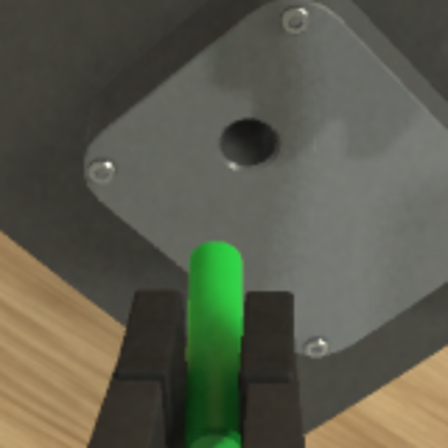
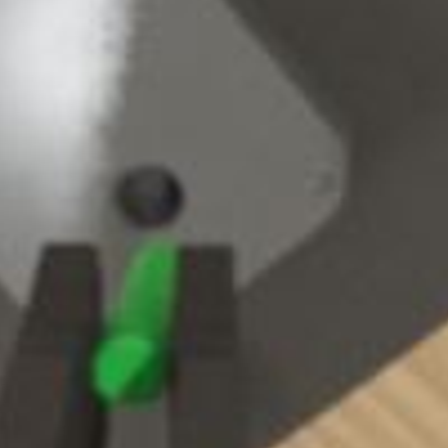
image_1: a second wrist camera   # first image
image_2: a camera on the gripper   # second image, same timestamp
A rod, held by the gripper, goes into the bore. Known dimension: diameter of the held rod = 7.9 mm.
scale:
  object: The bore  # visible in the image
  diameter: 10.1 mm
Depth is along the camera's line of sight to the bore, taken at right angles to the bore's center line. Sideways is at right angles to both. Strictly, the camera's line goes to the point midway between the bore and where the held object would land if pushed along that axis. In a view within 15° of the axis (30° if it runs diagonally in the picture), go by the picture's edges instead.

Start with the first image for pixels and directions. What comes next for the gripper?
Swing the rod's tail end 2° right and 2° towards the camera, pivoting on its tip. Shift the rod 6.7 mm right. Then guide it straight in.
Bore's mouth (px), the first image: (248, 145)
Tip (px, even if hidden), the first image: (215, 257)
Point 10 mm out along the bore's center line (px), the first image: (251, 178)
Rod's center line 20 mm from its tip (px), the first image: (215, 352)
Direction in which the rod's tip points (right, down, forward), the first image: [-0.07, -0.48, 0.87]
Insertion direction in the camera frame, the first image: [-0.11, -0.45, 0.89]
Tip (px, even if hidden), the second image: (165, 269)
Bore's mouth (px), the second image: (150, 198)
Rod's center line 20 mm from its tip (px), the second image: (148, 319)
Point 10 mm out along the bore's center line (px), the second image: (139, 217)
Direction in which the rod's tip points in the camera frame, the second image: [0.03, -0.02, 1.00]
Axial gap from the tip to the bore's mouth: 30.7 mm
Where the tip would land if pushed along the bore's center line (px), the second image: (194, 202)
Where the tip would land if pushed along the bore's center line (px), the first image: (210, 145)
